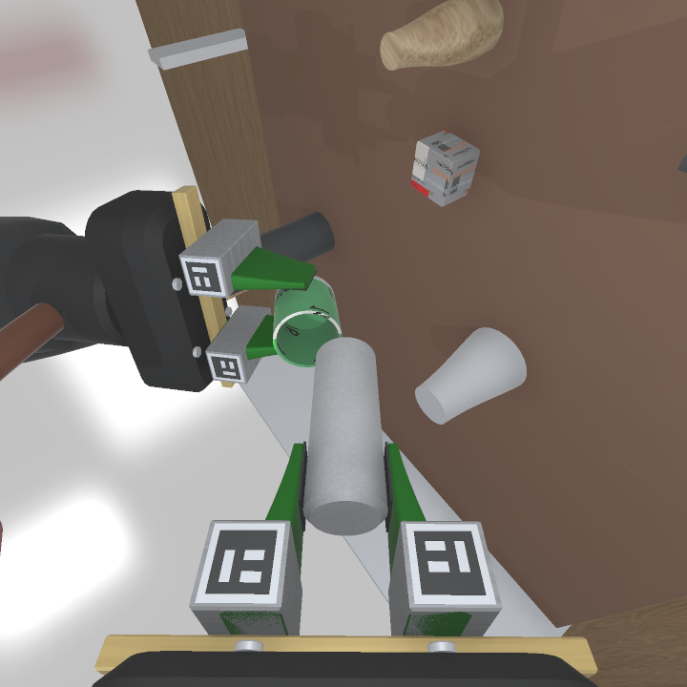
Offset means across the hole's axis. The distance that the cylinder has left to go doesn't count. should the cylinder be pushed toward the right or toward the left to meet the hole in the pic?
toward the left
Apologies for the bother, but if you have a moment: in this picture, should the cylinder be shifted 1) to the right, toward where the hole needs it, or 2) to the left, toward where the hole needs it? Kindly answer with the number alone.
2
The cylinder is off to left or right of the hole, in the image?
Right
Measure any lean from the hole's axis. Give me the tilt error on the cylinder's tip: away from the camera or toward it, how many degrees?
Toward the camera, 4°
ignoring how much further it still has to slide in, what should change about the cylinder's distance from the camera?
make it closer
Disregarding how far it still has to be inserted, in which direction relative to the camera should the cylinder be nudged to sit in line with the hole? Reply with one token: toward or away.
toward
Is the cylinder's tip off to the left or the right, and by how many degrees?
The right, 7°
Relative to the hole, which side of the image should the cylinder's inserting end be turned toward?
Left
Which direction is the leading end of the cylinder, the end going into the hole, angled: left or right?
right
